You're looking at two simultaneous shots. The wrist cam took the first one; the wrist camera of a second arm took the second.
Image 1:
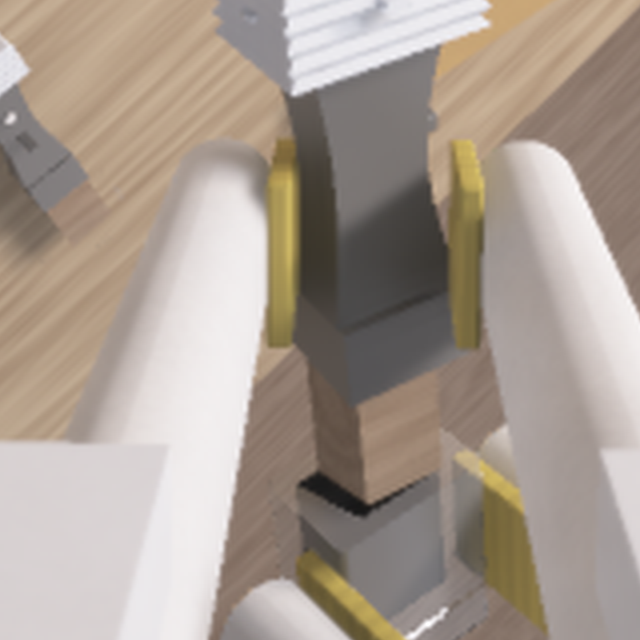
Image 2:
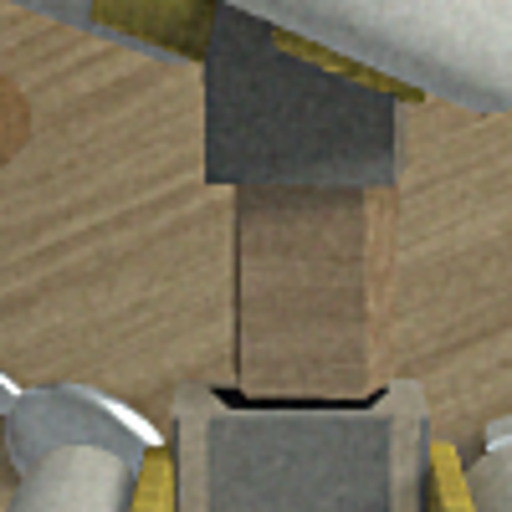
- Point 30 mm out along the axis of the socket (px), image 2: (300, 35)
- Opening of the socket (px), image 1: (374, 471)
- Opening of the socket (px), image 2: (299, 397)
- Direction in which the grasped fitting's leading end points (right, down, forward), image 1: [0.08, 0.89, 0.45]
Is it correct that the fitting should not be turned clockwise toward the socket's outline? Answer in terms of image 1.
Yes
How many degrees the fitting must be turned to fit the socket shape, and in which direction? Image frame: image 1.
8° counterclockwise
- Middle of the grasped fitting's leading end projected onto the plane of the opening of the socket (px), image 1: (388, 475)
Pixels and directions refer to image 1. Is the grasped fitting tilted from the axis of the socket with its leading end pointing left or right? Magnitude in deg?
0 degrees
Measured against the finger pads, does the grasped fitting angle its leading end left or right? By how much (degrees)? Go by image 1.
4 degrees right
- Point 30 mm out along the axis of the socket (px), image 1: (356, 259)
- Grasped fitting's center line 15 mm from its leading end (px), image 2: (309, 207)
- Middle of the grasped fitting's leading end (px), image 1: (387, 467)
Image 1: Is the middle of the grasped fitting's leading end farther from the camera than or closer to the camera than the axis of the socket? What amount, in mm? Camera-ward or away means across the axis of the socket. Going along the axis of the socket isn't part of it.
1 mm closer
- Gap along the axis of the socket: 1 mm
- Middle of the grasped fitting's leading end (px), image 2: (308, 387)
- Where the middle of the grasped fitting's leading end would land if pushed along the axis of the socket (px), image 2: (308, 401)
